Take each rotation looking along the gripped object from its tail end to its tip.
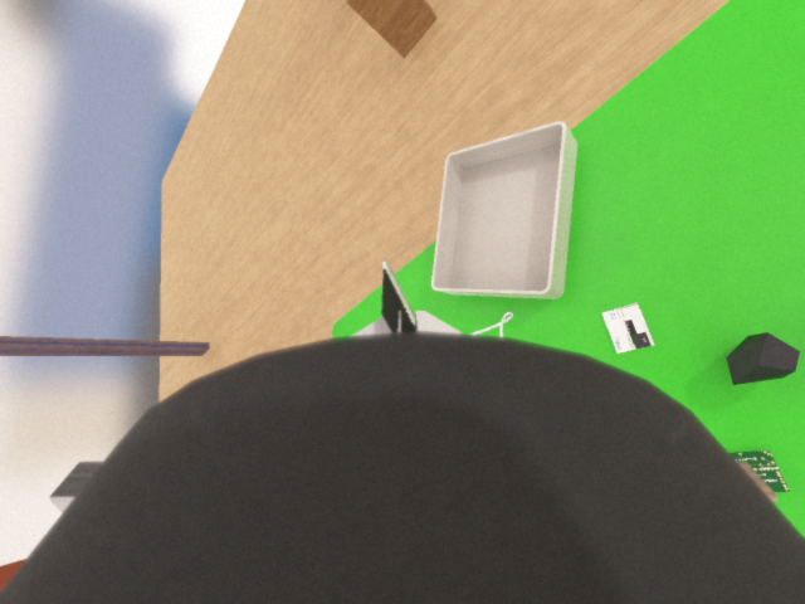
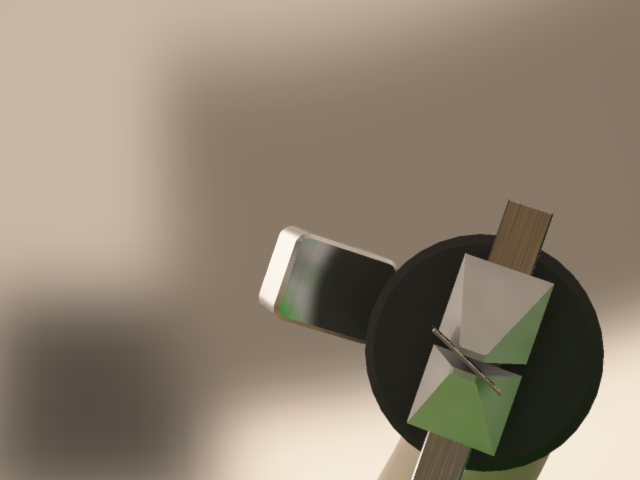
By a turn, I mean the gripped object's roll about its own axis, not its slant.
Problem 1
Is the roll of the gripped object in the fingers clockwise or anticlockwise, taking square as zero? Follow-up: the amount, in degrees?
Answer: 25 deg anticlockwise
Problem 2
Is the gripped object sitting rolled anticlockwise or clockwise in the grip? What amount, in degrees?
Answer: 25 deg anticlockwise
